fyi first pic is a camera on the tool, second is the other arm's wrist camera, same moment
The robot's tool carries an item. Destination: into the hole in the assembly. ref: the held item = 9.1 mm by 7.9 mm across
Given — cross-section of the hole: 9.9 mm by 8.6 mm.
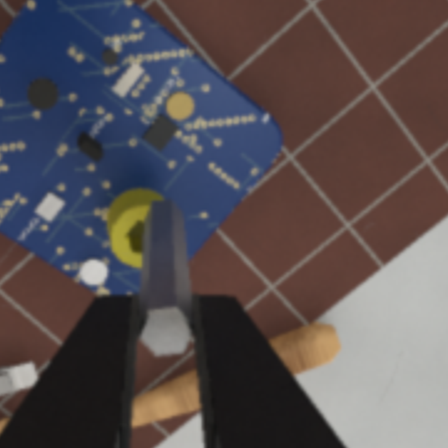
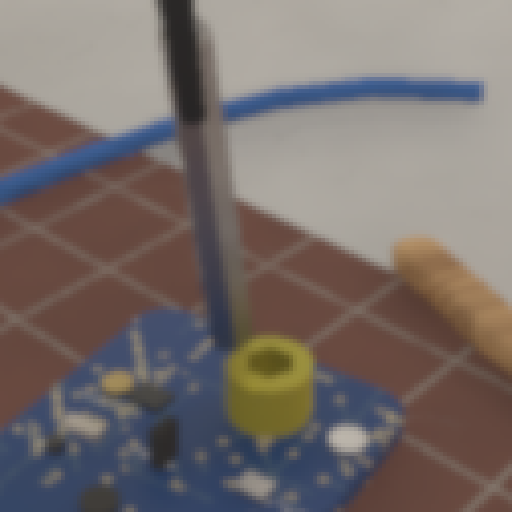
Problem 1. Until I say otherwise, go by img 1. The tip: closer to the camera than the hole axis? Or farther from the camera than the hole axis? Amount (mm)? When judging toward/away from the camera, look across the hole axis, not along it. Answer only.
5.4 mm closer
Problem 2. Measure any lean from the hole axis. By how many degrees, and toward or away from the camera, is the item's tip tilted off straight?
8 degrees, away from the camera.
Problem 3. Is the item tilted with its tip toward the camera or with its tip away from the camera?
It's tilted 8° with its tip away from the camera.
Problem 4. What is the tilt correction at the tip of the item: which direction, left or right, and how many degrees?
Left, 5°
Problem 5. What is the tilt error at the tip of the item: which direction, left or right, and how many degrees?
Right, 5°
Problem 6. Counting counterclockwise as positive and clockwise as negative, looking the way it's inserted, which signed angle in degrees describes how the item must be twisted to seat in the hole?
-17°
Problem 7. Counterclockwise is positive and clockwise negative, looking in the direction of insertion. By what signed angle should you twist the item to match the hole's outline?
-17°
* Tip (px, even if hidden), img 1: (163, 215)
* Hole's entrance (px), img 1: (144, 237)
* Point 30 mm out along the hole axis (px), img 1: (161, 293)
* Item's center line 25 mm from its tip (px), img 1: (164, 246)
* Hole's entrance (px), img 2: (269, 362)
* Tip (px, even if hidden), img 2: (231, 337)
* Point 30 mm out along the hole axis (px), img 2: (271, 231)
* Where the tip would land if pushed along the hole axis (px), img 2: (231, 351)
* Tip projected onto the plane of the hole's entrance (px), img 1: (162, 210)
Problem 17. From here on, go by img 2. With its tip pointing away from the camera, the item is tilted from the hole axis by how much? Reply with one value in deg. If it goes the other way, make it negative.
8
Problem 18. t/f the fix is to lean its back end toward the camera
false
